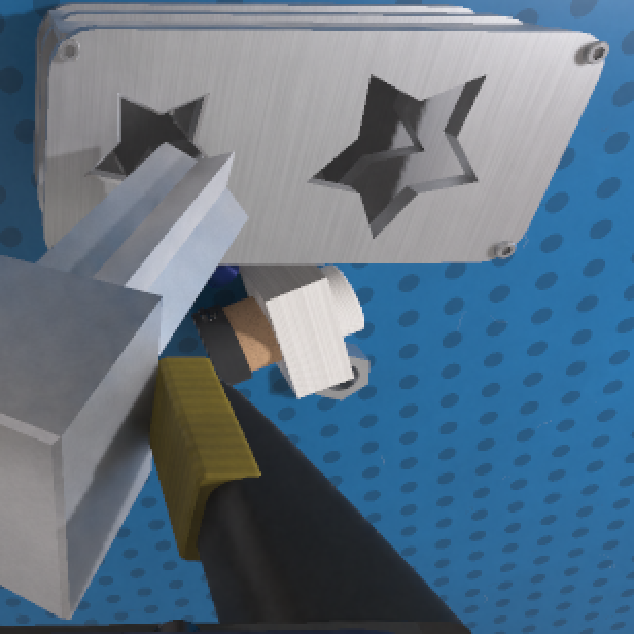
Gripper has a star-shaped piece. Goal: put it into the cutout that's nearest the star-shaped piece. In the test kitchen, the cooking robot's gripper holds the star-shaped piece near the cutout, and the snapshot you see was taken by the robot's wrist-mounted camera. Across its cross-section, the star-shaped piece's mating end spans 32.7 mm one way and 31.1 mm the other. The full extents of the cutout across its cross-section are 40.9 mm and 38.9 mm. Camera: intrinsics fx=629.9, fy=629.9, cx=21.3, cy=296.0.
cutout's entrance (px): [155, 154]
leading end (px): [195, 191]
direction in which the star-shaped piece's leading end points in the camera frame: [0.52, -0.51, 0.69]
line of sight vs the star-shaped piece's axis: 30°
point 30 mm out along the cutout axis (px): [180, 191]
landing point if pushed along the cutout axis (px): [182, 173]
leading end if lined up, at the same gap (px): [167, 171]

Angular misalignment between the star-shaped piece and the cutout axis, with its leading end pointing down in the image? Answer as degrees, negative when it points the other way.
-4

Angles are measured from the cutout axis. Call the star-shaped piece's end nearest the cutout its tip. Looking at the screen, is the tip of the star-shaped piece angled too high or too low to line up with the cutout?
Too high

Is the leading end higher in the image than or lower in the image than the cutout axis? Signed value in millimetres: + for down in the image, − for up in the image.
6.2

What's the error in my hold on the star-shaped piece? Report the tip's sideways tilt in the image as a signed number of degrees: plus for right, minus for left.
34°

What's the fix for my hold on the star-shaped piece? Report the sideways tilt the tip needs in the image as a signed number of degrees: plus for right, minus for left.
-34°

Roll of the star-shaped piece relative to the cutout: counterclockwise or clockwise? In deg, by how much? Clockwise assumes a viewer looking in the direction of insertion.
counterclockwise, 4°

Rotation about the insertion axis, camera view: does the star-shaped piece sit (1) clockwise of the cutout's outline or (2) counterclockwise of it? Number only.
2
